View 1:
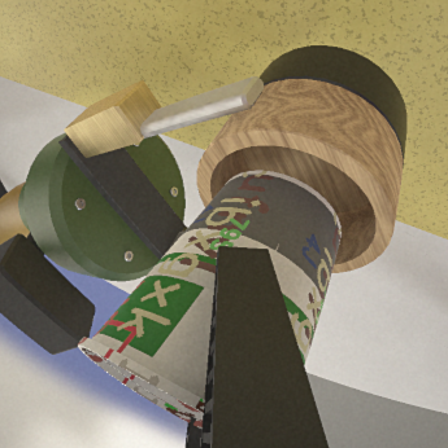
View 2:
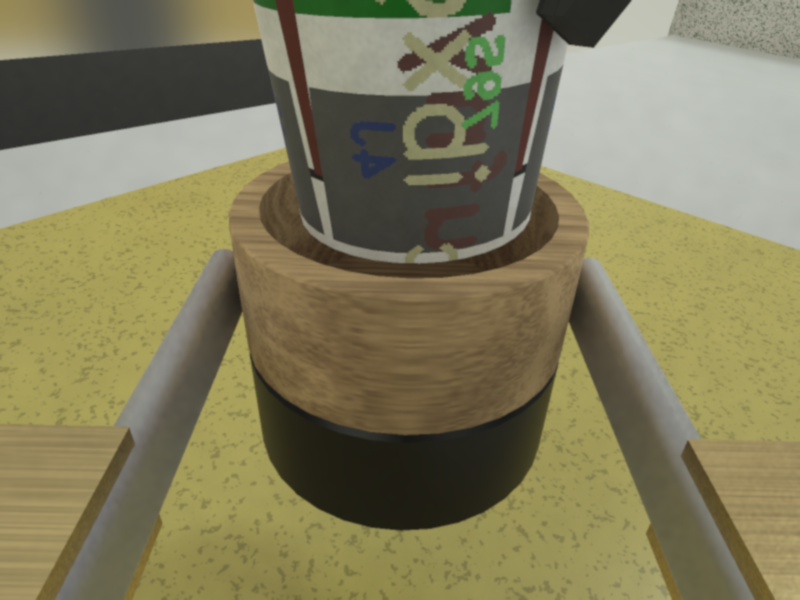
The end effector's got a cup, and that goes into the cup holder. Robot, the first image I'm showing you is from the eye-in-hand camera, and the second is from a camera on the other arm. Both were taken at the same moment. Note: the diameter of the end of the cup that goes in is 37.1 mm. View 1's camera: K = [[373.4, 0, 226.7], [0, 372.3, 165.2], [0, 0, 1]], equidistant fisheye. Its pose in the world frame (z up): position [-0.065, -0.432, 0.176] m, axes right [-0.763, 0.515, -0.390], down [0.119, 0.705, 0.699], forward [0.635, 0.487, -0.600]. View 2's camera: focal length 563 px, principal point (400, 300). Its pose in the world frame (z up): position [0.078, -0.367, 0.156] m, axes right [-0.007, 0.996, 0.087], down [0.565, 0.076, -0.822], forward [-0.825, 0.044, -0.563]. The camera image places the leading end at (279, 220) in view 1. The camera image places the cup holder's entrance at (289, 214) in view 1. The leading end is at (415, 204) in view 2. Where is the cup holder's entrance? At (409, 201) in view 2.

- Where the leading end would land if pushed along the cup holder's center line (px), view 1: (280, 217)
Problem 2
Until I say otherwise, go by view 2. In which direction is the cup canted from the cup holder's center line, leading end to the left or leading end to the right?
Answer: Right
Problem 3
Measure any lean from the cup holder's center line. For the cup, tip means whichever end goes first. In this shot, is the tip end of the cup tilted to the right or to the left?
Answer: It's tilted to the right.
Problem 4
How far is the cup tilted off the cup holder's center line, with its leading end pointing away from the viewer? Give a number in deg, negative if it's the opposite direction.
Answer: 1
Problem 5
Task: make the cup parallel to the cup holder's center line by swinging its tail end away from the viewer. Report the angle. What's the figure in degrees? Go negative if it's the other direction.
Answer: 1
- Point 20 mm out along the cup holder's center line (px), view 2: (413, 77)
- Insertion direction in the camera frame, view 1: [0.41, -0.65, 0.63]
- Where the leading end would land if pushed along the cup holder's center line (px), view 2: (414, 210)
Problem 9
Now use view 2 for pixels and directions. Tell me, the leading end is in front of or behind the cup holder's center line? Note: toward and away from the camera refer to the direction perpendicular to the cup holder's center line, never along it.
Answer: In front
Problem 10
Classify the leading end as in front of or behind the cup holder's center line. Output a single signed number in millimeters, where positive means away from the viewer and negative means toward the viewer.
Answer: -3.4
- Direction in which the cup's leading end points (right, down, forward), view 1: [0.45, -0.62, 0.64]
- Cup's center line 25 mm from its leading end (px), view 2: (414, 38)
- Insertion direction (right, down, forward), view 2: [-0.02, 0.83, 0.56]
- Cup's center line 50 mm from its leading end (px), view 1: (193, 375)
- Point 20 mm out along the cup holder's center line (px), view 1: (263, 272)
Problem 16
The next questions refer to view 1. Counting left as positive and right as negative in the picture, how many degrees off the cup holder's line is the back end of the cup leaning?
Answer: 2°
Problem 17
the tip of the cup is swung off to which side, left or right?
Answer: right
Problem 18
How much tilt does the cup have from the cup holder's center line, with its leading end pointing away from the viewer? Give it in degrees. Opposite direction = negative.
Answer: 1
